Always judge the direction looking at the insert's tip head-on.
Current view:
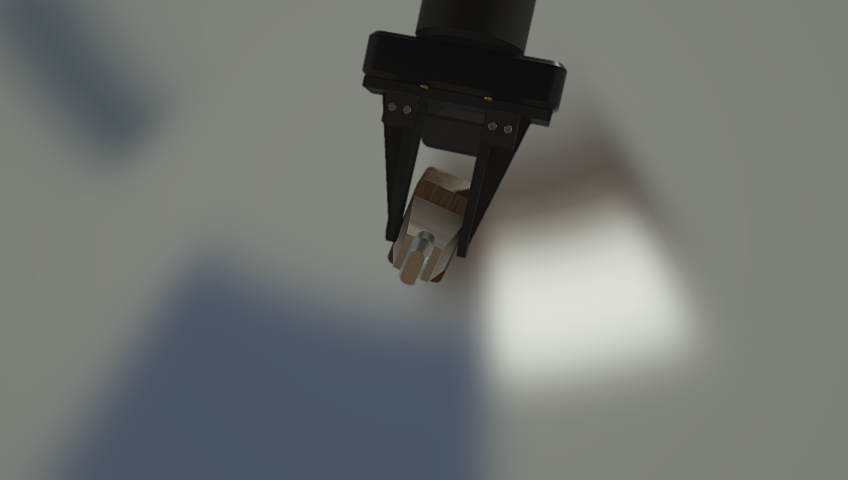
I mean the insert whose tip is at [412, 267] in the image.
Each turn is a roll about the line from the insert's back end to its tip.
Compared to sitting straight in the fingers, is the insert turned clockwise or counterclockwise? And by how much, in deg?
14° clockwise
